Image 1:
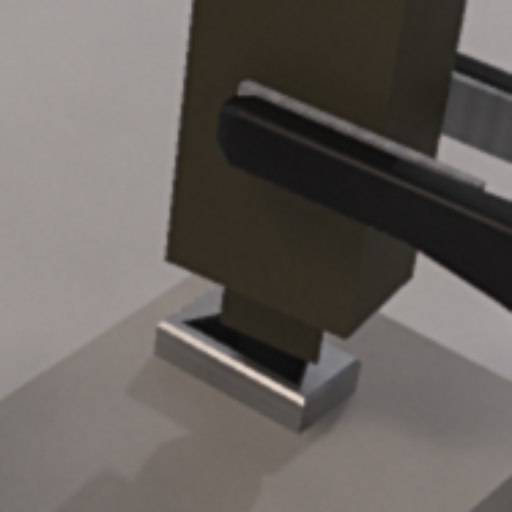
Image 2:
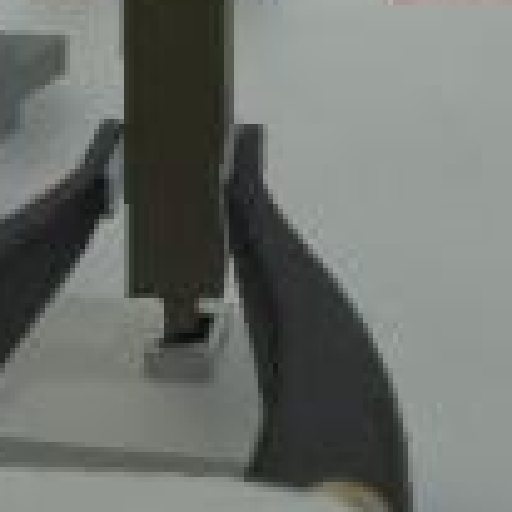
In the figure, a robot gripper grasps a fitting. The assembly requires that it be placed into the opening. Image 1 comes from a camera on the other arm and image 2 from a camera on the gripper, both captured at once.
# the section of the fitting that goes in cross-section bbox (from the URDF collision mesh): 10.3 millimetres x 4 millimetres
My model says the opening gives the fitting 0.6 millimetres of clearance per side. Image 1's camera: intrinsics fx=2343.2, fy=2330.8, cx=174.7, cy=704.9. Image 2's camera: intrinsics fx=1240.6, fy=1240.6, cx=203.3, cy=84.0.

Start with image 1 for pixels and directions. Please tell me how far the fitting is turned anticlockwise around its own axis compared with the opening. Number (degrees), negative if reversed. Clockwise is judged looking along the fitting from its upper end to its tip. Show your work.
Across its tip, its midline runs from (234, 314) to (325, 354)
Matched to the opening, that would run from (237, 312) to (322, 357)
So it's rolled about 6° anticlockwise
Answer: +6

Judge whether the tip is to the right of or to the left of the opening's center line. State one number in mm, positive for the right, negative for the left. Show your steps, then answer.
Tip at (279, 334), opening at (259, 340)
Gap along the axis ≈ 2.1 mm
Pushed straight in, it lands at (276, 353)
Its miss has a component of 18.4 px to the right
Scale that way ≈ 11.16 px/mm
Offset = 18.4 / 11.16 = 1.6 mm
Answer: +1.6

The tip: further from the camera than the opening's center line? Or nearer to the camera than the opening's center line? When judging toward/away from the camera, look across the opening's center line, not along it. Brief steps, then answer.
Image 1: tip at (279, 334), opening at (259, 340)
Image 2: tip at (182, 319), opening at (189, 326)
Let g be the gap along the axis, d the offset away from image 1's camera, and s the offset to the right in image 1
s ≈ 1.6 mm
In image 1 it looks 0.8 mm out along the axis: 0.81 g + 0.58 d = 0.8
In image 2 it looks -0.9 mm across the axis (right is positive): 0.94 d + 0.34 s = -0.9
Solving: g = 2.1 mm, d = -1.5 mm
Answer: nearer
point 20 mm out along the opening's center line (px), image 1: (290, 147)
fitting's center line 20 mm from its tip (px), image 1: (309, 137)
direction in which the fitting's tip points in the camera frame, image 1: [-0.09, 0.71, 0.70]
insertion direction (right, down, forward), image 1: [-0.10, 0.70, 0.70]
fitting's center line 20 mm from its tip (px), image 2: (181, 176)
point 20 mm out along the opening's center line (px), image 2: (189, 186)
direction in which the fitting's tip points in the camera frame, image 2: [0.00, 0.97, 0.26]
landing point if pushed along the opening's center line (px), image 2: (182, 333)

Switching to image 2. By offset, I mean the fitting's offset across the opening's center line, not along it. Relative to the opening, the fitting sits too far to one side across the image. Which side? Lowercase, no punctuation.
left

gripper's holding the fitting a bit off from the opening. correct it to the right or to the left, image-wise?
to the right
